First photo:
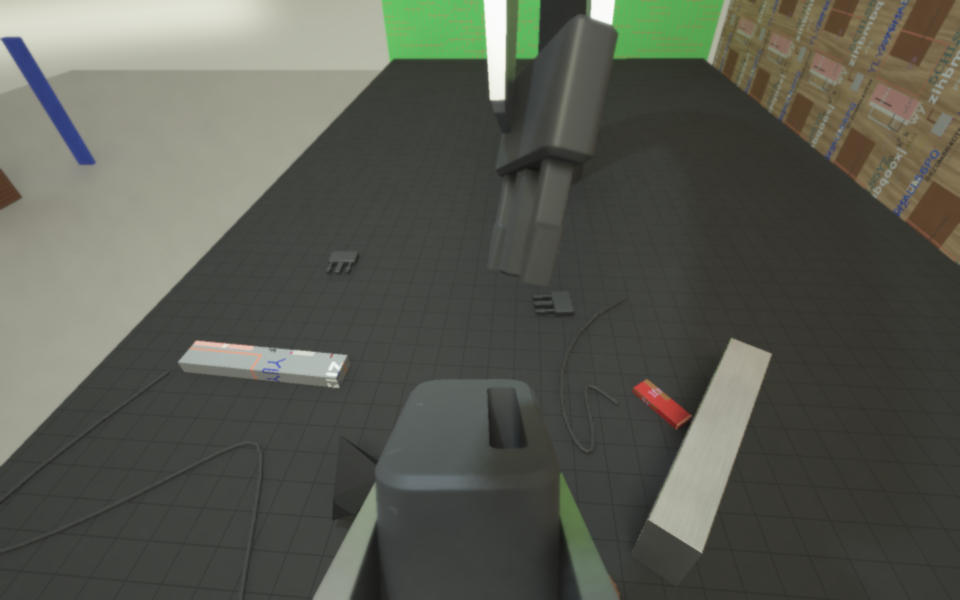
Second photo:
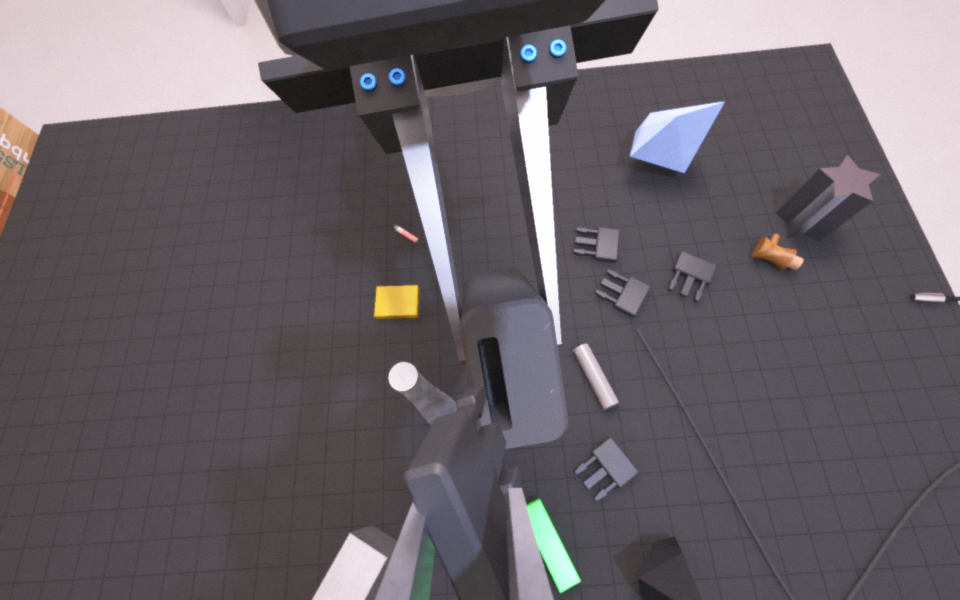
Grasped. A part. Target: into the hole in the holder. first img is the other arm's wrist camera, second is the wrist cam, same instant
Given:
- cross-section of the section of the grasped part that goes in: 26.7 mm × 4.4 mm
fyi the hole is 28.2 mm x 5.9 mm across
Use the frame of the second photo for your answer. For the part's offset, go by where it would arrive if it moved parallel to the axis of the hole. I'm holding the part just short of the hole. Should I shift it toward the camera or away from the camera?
I should shift it toward the camera.
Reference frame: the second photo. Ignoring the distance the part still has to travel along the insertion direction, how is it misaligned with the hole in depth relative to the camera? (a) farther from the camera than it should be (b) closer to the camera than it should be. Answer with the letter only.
a
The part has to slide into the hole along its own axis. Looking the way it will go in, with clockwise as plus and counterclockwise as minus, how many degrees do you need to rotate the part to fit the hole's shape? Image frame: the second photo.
+13°
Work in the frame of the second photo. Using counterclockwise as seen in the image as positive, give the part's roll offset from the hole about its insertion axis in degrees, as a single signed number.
13
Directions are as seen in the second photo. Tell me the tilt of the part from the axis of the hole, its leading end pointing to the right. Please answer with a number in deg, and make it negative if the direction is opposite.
+11
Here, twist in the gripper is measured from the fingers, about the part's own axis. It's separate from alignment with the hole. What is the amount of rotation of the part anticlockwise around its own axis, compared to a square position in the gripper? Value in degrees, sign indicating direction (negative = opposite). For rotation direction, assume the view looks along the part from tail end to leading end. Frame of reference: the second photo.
+22
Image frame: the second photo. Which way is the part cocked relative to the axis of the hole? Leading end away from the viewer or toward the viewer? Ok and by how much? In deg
toward, 1°
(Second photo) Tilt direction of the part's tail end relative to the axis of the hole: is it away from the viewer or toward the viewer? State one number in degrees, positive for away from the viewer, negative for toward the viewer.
+1
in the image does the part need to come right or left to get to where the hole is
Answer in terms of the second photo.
right
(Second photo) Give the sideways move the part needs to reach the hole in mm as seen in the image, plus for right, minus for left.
+1.8 mm
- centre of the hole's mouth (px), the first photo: [504, 412]
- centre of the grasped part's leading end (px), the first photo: [513, 275]
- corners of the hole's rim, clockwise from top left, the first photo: [486, 387], [514, 387], [529, 448], [489, 448]
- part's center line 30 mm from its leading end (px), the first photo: [548, 99]
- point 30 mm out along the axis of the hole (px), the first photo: [503, 243]
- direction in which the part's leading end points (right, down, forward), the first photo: [-0.18, 0.98, 0.12]
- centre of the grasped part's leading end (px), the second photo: [493, 433]
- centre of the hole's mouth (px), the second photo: [495, 385]
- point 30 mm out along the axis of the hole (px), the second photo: [502, 438]
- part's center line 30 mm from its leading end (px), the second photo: [467, 526]
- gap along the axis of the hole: 24.4 mm
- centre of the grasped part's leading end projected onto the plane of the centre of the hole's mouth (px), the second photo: [489, 391]
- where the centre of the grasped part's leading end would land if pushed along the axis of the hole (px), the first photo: [514, 409]
